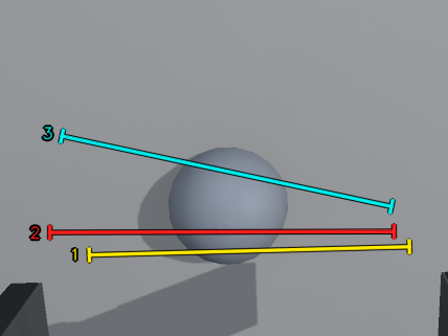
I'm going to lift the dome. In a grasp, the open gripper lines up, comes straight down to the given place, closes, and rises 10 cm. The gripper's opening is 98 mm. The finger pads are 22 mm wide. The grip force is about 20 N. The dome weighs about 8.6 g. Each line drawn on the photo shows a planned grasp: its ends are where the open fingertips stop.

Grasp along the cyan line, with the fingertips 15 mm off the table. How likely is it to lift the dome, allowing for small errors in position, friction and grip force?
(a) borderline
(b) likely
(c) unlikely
c
